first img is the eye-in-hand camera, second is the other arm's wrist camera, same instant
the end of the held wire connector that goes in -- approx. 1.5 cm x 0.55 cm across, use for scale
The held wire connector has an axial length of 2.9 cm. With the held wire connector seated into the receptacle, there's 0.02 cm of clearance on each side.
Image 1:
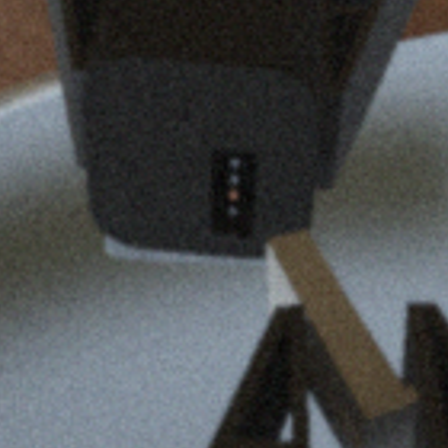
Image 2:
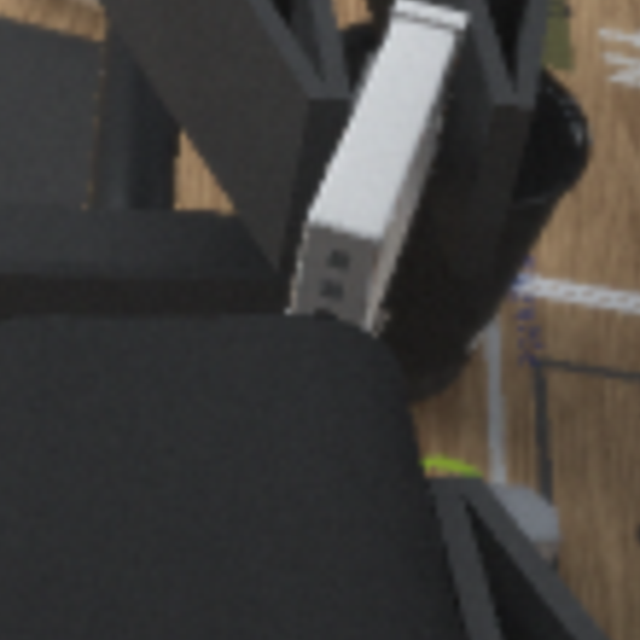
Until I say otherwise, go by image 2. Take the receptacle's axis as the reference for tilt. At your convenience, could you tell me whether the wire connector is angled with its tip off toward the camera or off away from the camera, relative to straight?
Toward
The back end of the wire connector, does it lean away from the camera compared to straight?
Yes
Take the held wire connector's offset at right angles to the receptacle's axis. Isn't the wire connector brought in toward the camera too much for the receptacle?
Yes
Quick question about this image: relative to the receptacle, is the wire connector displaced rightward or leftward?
It's displaced rightward.
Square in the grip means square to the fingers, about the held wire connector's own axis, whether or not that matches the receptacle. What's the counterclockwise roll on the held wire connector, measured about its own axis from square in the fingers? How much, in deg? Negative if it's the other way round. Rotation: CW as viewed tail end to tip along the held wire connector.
0
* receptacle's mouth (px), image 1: [233, 195]
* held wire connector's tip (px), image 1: [287, 272]
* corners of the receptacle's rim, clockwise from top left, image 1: [212, 149], [258, 153], [253, 237], [209, 233]
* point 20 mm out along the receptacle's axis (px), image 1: [226, 307]
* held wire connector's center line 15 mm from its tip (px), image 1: [337, 360]
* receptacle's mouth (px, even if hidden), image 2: [235, 445]
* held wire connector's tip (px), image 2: [328, 304]
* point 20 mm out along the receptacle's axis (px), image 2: [214, 253]
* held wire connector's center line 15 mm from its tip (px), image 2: [378, 180]
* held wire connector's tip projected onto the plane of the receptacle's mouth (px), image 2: [348, 413]
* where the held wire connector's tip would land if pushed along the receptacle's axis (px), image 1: [287, 214]
